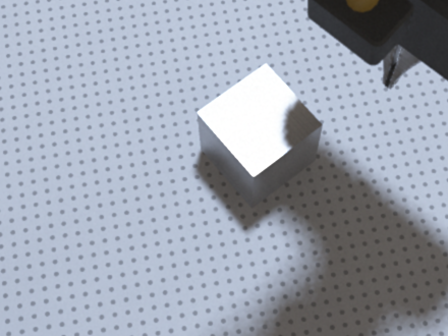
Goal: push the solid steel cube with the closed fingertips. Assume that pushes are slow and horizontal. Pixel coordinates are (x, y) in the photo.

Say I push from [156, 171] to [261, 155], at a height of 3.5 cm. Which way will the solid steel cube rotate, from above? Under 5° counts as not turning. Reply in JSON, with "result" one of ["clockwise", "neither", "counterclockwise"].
{"result": "counterclockwise"}
